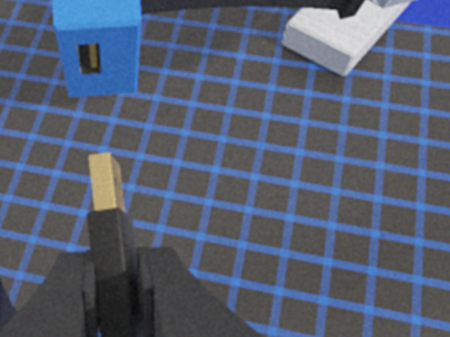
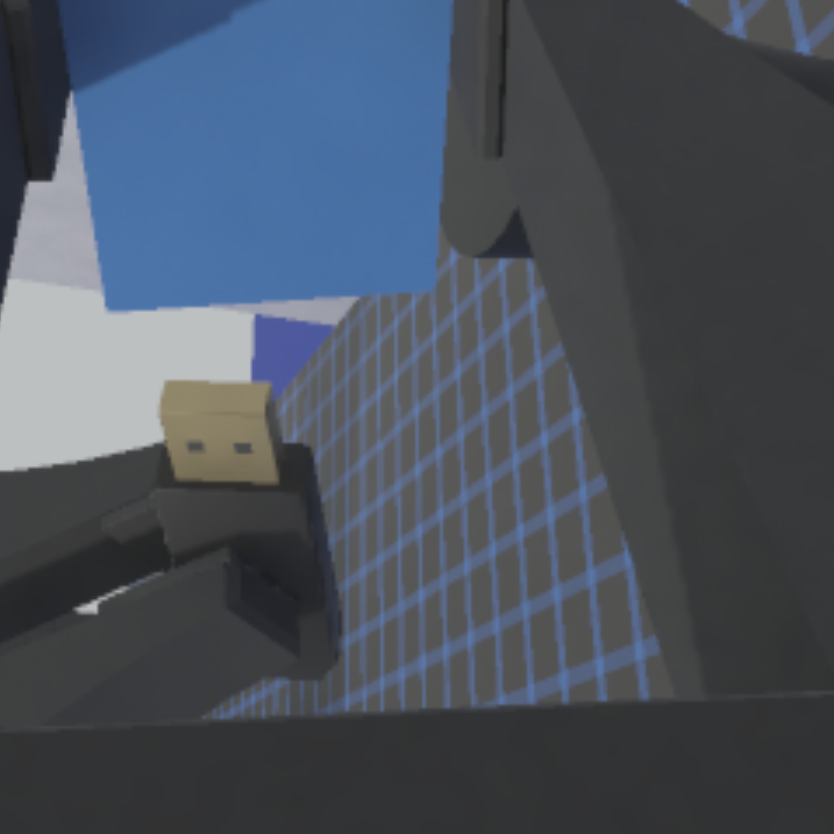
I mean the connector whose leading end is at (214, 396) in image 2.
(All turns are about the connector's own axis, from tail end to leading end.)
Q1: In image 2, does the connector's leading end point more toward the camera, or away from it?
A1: toward
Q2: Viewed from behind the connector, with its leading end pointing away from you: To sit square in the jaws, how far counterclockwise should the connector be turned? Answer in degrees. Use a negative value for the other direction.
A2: -10.4
